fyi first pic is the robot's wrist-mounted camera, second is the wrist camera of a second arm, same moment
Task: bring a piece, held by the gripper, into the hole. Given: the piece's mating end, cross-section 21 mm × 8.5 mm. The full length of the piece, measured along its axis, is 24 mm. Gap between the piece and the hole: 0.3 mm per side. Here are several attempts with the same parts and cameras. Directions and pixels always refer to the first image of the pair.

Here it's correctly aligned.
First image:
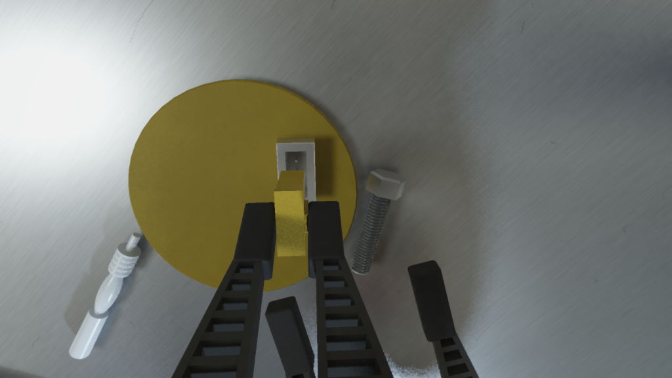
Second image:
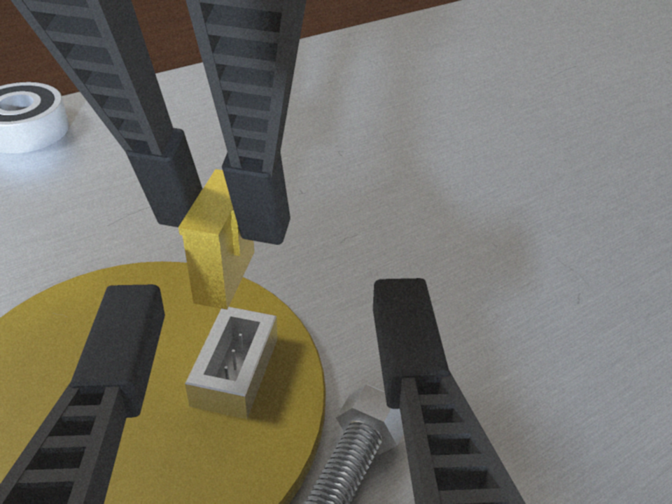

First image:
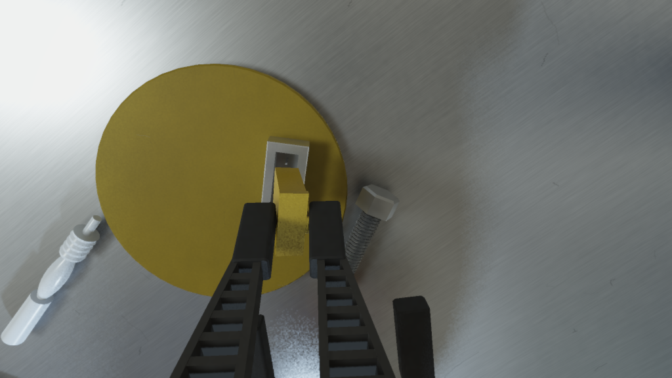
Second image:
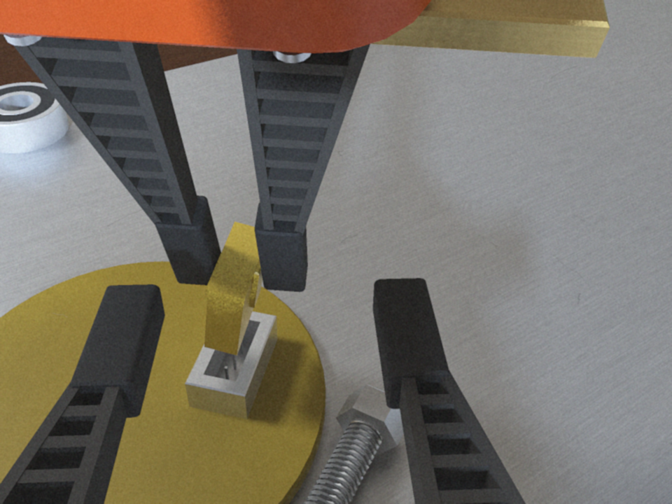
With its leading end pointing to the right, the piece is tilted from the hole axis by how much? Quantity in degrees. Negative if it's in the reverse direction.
-9.6
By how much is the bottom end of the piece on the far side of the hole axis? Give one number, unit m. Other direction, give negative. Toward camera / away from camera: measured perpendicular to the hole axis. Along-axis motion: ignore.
0.0012
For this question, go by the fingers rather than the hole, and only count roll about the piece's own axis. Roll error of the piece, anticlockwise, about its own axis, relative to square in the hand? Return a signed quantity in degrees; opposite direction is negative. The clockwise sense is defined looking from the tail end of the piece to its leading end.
-6.6
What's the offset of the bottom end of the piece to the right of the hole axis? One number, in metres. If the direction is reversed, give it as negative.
0.0014
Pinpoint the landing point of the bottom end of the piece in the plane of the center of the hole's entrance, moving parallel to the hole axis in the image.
[287, 182]
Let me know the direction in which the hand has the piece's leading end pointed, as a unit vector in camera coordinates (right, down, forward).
[-0.20, -0.39, 0.90]
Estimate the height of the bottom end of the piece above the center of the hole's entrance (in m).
0.0132 m

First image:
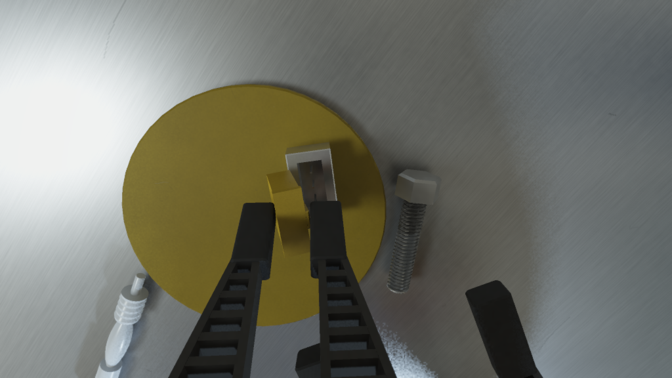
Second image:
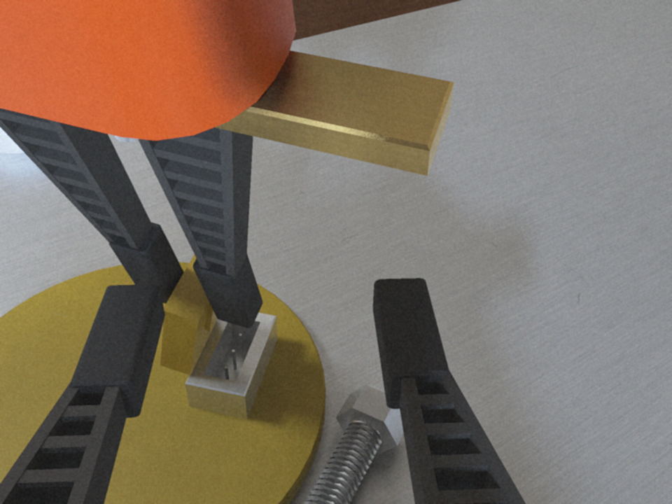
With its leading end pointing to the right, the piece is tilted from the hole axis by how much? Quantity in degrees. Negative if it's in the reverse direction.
-11.5
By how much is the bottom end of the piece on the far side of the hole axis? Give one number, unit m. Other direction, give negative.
0.0046
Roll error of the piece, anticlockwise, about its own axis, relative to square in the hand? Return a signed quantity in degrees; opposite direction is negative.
7.1
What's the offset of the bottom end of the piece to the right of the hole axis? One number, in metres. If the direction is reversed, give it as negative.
-0.0110
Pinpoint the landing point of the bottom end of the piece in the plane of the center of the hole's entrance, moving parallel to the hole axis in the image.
[282, 197]
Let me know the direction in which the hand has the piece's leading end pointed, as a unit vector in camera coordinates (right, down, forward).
[-0.25, -0.30, 0.92]
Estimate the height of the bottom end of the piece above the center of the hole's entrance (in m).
0.0010 m

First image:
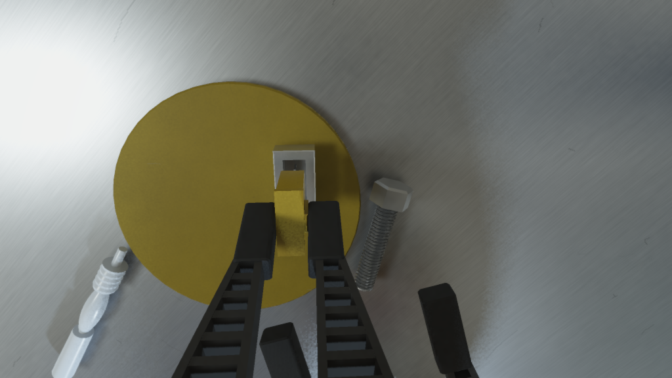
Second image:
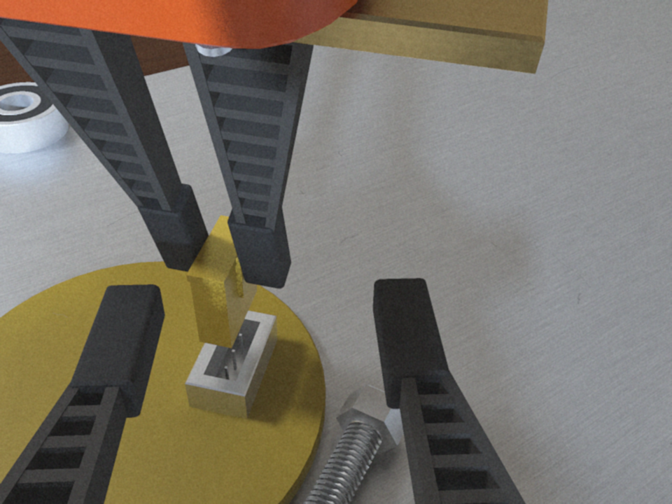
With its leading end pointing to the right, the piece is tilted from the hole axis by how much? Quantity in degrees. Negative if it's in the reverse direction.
0.0
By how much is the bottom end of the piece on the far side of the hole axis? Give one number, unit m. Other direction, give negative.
0.0001
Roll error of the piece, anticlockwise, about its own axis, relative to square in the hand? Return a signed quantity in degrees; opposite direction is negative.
0.0
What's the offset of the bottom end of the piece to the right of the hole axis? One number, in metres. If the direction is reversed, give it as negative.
0.0001
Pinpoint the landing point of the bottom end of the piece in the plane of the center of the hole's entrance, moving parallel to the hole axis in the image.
[295, 185]
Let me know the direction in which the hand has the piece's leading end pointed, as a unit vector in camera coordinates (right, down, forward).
[-0.05, -0.32, 0.95]
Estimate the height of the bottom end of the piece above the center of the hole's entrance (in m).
0.0130 m
